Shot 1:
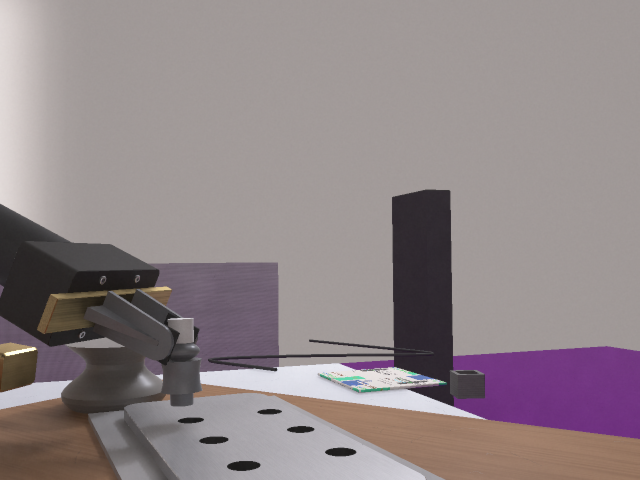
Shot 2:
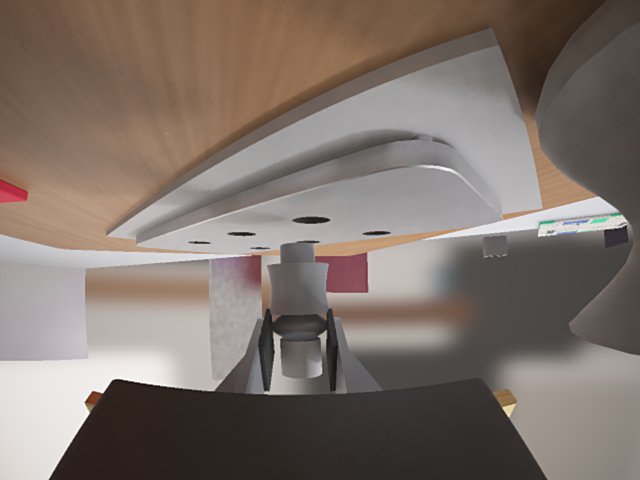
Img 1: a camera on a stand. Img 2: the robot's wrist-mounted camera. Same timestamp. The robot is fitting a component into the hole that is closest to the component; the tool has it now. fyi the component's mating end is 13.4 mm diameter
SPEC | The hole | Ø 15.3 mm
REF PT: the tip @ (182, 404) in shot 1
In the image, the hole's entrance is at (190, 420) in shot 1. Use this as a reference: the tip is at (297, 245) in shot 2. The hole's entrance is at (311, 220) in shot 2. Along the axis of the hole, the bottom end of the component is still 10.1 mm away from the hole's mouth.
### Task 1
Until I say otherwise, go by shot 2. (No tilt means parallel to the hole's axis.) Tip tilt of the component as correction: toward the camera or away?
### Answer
As correction, the tip should be tilted 2° toward the camera.
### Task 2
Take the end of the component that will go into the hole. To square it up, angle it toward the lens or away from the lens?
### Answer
Toward the lens
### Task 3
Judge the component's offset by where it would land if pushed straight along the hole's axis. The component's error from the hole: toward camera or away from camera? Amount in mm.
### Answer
Toward camera, 2.5 mm.
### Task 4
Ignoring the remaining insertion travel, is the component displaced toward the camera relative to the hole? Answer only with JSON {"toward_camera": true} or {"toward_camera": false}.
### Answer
{"toward_camera": true}
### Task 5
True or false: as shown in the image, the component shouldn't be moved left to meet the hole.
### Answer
True
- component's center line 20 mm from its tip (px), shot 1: (181, 369)
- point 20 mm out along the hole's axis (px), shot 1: (190, 386)
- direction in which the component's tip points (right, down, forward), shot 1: [0.03, 1.00, -0.06]
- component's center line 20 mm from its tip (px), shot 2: (298, 297)
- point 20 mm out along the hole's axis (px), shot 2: (311, 270)
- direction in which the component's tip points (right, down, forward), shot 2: [-0.04, -0.99, 0.16]
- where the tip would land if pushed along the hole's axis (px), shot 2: (297, 219)
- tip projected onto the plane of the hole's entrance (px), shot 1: (182, 422)
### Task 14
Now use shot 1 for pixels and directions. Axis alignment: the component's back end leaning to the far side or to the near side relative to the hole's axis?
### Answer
far side
